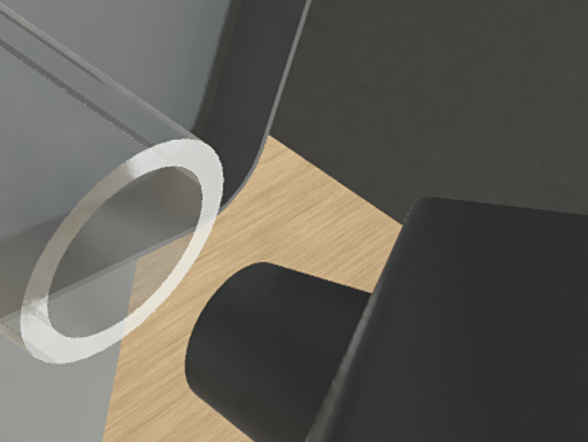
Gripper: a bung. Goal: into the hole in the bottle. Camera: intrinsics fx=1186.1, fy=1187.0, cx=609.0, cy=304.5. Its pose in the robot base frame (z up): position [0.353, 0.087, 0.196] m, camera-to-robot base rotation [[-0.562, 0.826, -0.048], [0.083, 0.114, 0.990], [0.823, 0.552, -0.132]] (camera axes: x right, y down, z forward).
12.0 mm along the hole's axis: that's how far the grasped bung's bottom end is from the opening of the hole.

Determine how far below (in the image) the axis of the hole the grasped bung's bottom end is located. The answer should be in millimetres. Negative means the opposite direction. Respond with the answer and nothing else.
0.0

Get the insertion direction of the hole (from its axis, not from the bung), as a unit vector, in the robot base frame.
[0.00, 0.00, -1.00]

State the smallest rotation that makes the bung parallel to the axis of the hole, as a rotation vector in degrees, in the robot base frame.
[-9, 8, 0]

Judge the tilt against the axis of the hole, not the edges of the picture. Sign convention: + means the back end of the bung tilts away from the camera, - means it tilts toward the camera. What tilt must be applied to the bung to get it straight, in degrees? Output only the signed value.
+10

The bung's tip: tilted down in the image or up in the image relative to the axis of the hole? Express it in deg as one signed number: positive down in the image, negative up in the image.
7

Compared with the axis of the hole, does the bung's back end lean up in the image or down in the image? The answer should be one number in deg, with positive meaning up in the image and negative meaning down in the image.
7

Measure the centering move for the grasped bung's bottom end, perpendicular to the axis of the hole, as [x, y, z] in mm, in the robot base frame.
[0.0, 0.0, 0.0]

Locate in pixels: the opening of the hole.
[129, 253]

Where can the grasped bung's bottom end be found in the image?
[238, 330]

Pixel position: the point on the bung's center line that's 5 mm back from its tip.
[286, 355]

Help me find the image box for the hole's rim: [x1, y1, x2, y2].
[47, 166, 202, 338]

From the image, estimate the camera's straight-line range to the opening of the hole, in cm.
11.0 cm

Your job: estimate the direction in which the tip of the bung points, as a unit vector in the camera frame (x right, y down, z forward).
[-0.87, -0.41, 0.27]

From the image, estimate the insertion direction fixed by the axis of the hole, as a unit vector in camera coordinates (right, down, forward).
[-0.82, -0.55, 0.13]

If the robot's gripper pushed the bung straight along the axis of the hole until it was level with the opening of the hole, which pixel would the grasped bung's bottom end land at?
[129, 253]

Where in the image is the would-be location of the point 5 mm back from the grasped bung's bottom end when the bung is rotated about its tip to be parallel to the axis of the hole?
[285, 363]

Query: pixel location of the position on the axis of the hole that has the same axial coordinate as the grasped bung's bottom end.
[238, 330]

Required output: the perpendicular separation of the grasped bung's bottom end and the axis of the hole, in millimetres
0.0 mm
